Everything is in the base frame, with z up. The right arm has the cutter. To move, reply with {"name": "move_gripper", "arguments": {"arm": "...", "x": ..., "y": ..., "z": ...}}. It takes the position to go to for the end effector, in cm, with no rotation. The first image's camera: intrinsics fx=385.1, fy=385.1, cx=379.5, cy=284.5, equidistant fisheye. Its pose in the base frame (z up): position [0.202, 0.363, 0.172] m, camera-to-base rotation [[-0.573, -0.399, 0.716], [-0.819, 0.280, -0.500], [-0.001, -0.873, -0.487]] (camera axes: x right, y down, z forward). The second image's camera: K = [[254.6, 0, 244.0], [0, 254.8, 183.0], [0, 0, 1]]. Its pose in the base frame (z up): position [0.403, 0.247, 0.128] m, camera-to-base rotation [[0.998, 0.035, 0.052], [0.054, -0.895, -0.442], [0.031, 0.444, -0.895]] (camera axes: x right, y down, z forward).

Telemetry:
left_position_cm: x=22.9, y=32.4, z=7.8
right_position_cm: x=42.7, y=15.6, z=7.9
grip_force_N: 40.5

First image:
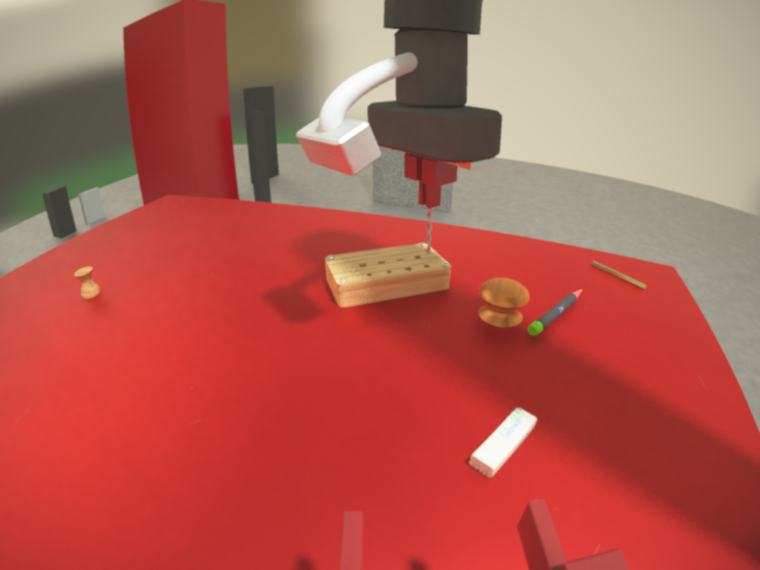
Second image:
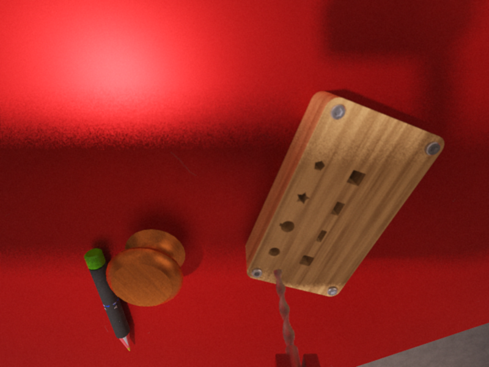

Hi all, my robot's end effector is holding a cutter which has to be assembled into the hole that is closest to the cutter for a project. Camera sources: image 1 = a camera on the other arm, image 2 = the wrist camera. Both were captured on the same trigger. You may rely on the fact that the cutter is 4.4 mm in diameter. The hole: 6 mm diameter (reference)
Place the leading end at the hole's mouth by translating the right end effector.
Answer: {"name": "move_gripper", "arguments": {"arm": "right", "x": 42.7, "y": 15.7, "z": 6.7}}
